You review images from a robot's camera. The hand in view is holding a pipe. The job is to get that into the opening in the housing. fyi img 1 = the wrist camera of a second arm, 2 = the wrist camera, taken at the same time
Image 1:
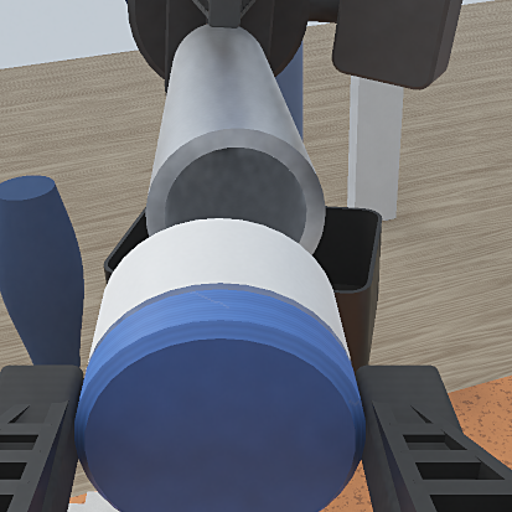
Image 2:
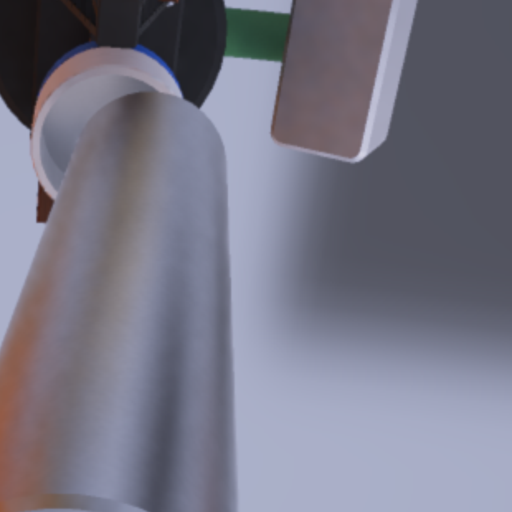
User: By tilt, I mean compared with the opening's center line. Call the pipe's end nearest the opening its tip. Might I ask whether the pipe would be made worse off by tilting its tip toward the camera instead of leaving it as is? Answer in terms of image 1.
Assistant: Yes
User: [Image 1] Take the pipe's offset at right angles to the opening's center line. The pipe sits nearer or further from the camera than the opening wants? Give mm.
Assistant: Nearer, 6 mm.
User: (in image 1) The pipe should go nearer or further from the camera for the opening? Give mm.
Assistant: Further, 6 mm.
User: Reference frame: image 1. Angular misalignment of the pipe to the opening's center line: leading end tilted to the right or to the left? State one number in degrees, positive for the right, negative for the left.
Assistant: +1
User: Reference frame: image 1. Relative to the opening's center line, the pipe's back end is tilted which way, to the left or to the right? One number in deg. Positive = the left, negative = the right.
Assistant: +1
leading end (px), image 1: (235, 216)
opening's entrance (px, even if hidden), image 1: (218, 322)
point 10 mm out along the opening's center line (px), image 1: (218, 283)
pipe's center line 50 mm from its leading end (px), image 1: (226, 130)
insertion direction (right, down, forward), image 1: [0.00, 0.49, -0.87]
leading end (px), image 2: (149, 168)
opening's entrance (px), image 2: (111, 147)
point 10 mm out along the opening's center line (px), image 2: (112, 163)
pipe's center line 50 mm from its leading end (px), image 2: (129, 287)
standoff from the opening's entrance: 0.019 m
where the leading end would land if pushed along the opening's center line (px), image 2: (144, 136)
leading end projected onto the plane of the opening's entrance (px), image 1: (239, 283)
